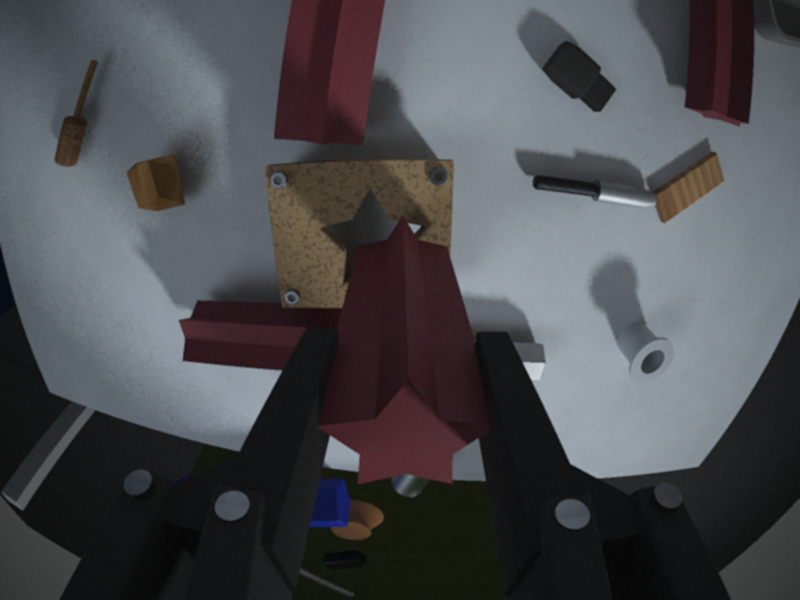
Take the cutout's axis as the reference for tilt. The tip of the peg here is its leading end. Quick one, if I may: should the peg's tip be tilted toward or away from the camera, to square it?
Away
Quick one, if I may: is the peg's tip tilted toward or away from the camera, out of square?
Toward
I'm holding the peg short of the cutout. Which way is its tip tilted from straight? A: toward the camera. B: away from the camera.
A
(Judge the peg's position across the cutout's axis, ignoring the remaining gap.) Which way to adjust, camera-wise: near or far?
Near.
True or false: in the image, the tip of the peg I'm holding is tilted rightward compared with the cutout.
False
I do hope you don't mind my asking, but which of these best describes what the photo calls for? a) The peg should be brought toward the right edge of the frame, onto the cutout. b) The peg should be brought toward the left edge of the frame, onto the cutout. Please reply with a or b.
b
